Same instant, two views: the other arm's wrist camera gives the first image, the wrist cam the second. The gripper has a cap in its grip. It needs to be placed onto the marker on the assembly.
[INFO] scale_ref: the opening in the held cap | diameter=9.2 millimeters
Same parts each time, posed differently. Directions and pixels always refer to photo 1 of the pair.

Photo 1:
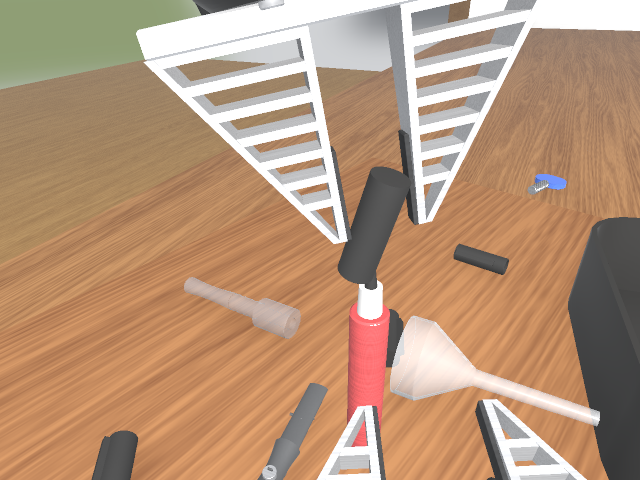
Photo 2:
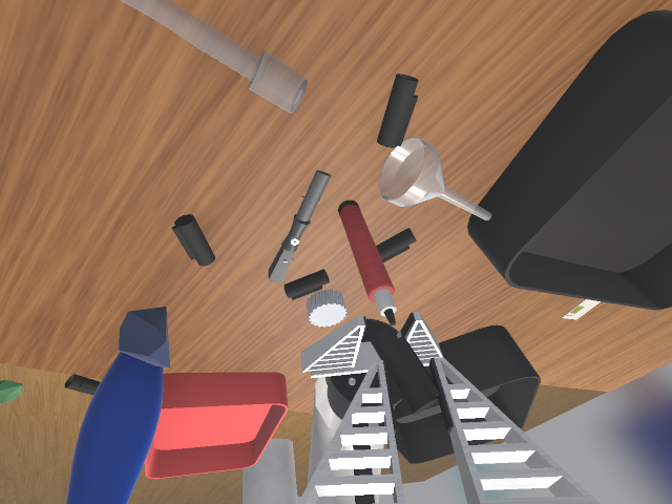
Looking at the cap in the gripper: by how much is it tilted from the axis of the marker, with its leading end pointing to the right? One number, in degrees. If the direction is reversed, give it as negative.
-15
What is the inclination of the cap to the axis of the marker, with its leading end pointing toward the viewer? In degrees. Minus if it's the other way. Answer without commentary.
-3
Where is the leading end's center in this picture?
[355, 272]
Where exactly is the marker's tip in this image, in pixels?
[371, 268]
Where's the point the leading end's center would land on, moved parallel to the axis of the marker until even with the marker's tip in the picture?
[355, 276]
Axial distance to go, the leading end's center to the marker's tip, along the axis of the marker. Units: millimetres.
2 mm

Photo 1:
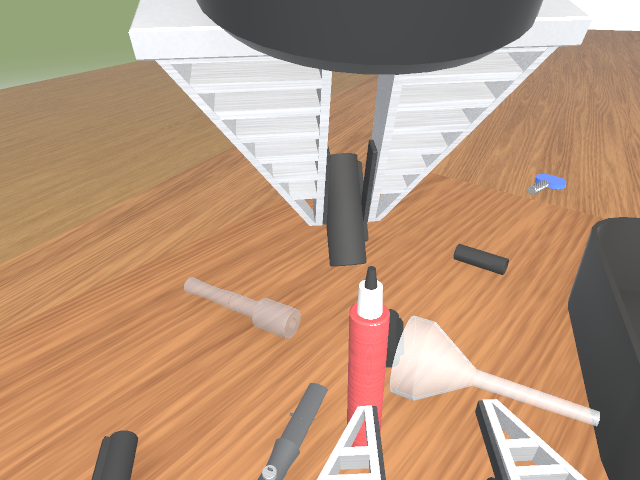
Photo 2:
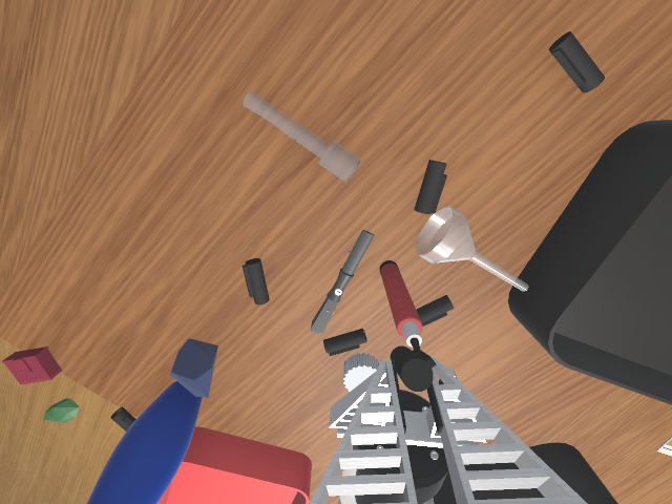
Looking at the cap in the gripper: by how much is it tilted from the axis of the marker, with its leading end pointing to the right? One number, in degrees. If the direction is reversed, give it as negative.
+7
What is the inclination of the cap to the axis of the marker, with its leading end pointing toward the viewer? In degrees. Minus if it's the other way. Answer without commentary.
+31
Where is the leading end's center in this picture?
[348, 264]
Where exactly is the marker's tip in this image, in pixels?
[371, 268]
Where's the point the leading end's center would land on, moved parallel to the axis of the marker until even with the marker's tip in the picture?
[348, 273]
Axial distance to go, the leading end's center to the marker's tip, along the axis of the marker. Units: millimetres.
3 mm

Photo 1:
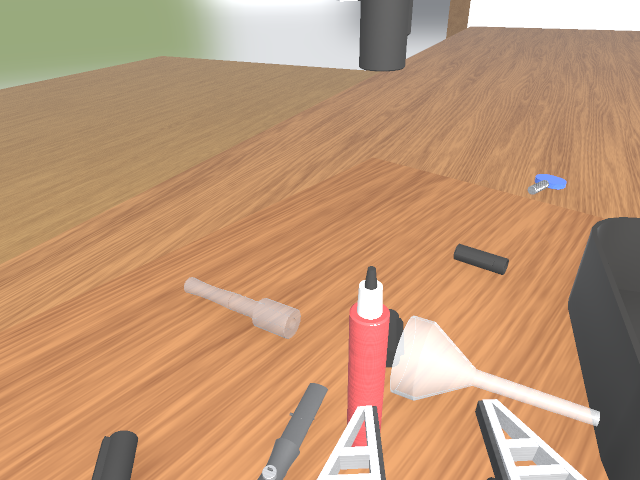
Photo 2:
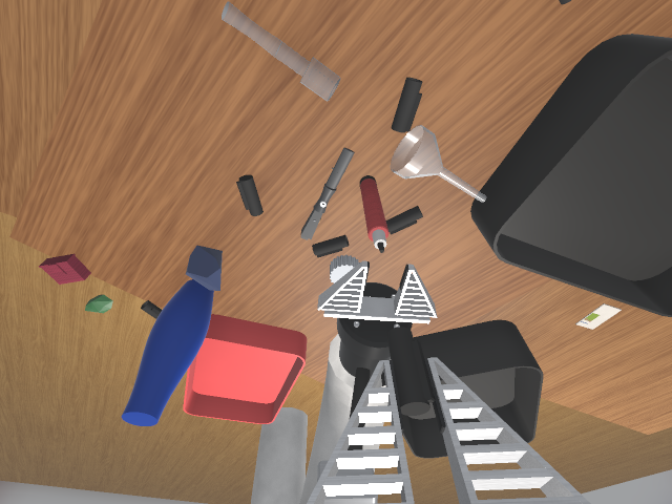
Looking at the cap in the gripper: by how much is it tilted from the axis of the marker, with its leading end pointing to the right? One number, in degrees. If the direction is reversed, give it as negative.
0
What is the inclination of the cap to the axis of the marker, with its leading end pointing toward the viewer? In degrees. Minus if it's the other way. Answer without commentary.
0
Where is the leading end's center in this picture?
[381, 67]
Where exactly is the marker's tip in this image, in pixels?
[371, 268]
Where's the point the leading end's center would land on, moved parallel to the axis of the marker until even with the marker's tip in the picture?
[371, 268]
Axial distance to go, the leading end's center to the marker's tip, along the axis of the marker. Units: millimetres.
59 mm

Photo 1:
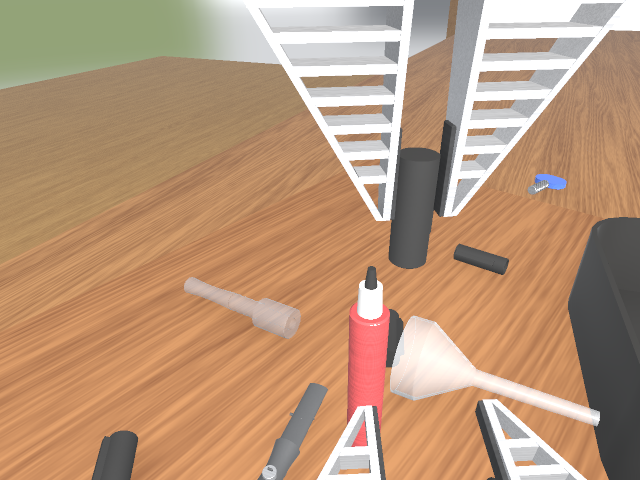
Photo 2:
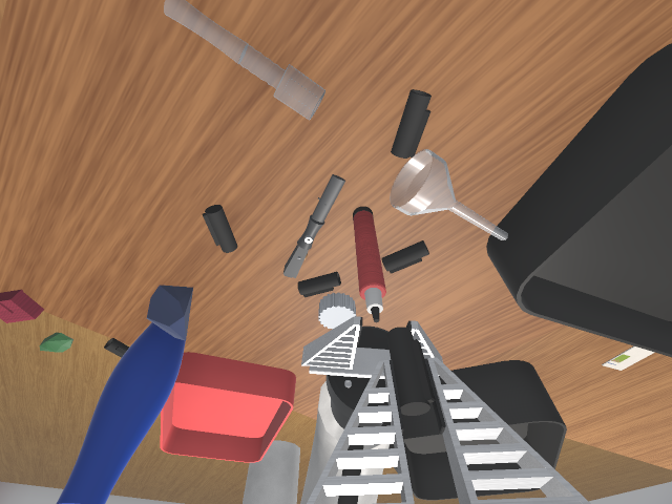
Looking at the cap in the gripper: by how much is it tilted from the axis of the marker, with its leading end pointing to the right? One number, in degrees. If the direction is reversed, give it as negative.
-1
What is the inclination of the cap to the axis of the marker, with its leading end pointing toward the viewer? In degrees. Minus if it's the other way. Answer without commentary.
0
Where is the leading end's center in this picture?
[407, 259]
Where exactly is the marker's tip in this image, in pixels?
[371, 268]
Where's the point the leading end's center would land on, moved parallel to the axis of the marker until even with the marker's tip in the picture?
[405, 272]
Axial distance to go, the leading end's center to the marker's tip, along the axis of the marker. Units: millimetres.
5 mm

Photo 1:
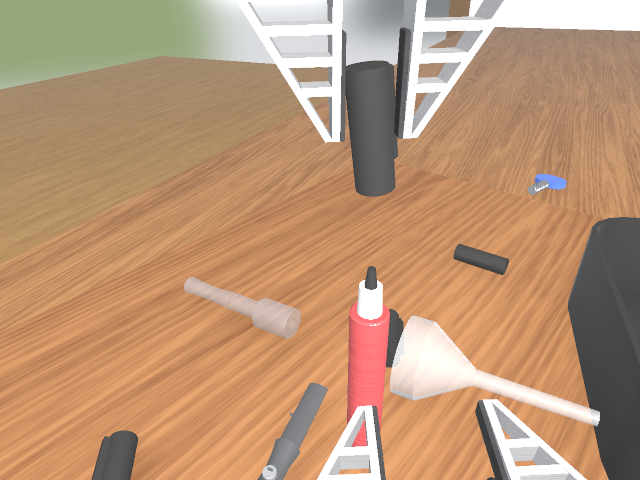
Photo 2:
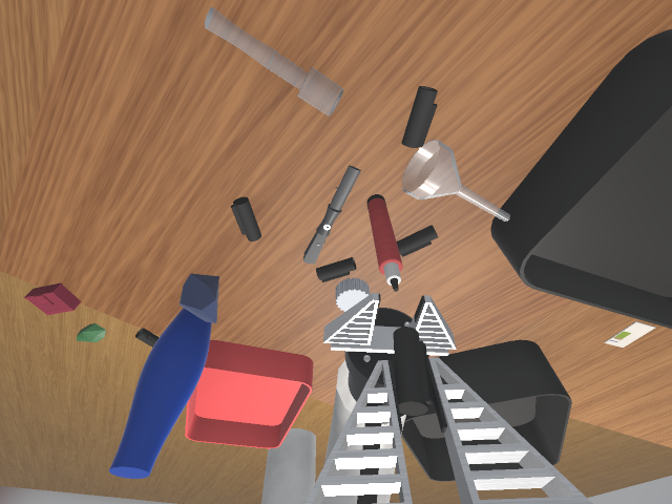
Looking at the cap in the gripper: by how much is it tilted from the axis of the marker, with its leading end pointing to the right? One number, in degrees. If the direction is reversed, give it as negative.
+7
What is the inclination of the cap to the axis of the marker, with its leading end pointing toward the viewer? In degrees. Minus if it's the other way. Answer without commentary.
-1
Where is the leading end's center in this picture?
[375, 188]
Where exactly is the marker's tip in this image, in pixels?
[371, 268]
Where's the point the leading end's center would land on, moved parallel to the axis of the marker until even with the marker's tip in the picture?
[371, 268]
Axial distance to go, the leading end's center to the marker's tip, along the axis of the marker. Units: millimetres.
27 mm
